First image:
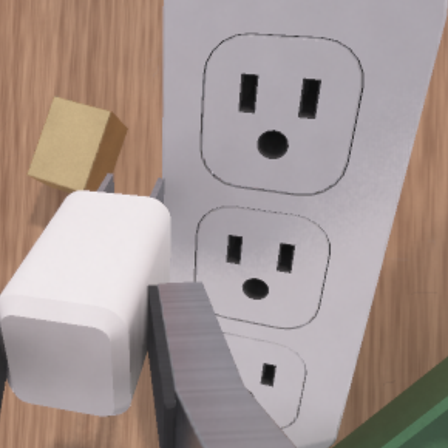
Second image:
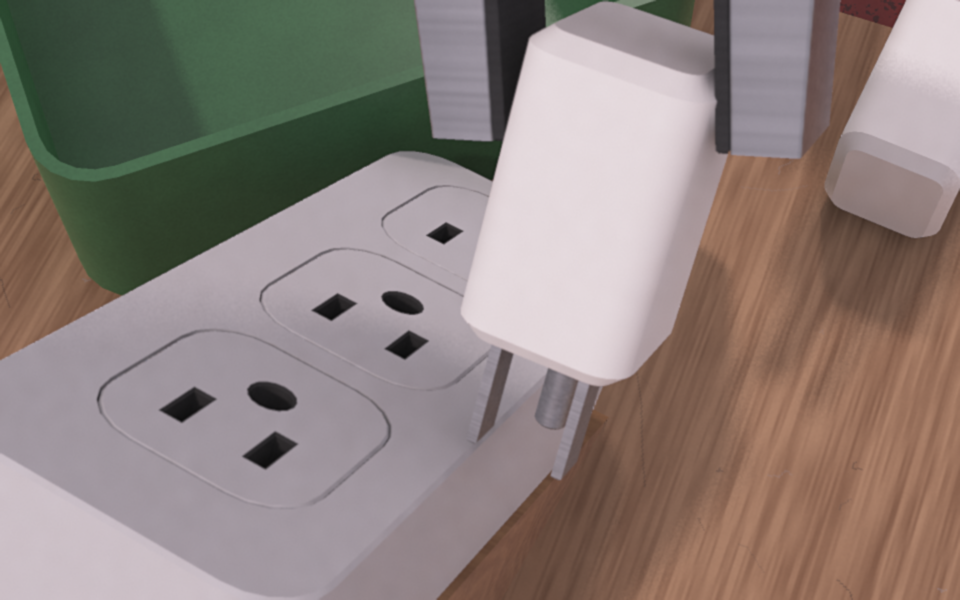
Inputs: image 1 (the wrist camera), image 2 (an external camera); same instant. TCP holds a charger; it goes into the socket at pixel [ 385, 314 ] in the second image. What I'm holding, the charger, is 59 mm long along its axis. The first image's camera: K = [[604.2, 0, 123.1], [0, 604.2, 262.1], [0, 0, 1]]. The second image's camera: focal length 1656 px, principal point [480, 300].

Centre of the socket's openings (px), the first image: [257, 270]
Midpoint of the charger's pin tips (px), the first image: [136, 204]
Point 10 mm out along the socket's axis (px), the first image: [250, 293]
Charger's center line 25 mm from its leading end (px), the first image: [110, 259]
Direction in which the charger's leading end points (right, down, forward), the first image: [0.25, -0.56, 0.79]
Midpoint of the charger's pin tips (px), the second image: [534, 438]
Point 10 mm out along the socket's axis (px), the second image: [404, 258]
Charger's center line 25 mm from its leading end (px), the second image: [580, 279]
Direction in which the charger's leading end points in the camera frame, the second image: [-0.23, 0.88, 0.42]
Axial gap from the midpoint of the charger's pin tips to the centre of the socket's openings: 1.9 mm
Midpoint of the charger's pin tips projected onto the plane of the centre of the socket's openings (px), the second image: [530, 449]
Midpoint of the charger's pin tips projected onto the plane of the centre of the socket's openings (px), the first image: [139, 201]
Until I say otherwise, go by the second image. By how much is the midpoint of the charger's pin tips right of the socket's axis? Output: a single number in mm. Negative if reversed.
26.5
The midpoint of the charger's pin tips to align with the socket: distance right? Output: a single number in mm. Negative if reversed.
-26.5
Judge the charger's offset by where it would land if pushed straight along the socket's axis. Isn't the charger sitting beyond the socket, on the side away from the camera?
No
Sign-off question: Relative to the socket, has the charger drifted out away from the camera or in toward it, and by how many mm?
In toward the camera, 22.8 mm
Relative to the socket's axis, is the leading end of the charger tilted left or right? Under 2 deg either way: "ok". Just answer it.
Right
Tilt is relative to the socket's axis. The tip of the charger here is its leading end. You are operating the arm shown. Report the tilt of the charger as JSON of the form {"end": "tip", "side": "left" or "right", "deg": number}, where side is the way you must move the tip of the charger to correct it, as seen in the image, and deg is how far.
{"end": "tip", "side": "left", "deg": 5.1}
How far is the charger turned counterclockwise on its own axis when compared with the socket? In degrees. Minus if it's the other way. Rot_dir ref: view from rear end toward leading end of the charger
0.0
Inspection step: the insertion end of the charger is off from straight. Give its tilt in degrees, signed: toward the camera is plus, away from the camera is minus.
1.5°
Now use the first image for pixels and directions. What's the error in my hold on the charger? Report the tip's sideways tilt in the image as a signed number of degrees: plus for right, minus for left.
-5.1°
